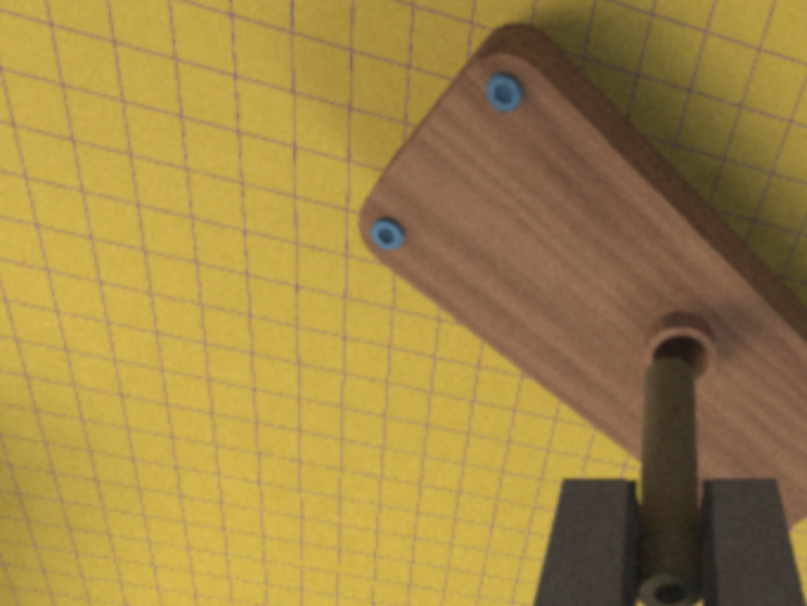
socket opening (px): (680, 360)
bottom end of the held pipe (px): (669, 378)
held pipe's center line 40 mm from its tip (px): (669, 558)
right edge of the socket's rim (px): (709, 358)
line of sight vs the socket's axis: 32°
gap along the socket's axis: 9.7 mm
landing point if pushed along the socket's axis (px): (668, 347)
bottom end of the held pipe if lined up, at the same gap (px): (682, 391)
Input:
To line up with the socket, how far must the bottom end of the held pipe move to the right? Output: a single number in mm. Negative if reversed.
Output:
2.0
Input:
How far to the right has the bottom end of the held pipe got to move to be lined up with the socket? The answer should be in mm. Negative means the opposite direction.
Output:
2.0
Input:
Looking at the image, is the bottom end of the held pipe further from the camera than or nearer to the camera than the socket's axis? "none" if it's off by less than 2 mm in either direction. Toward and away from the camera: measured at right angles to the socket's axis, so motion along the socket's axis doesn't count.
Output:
nearer
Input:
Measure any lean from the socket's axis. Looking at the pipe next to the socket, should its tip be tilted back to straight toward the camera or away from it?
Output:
Its tip should be tilted back away from the camera.
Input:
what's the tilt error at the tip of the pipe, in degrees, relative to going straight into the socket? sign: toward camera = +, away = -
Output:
+2°
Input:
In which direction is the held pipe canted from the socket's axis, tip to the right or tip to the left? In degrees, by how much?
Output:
right, 1°
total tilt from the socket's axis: 3°
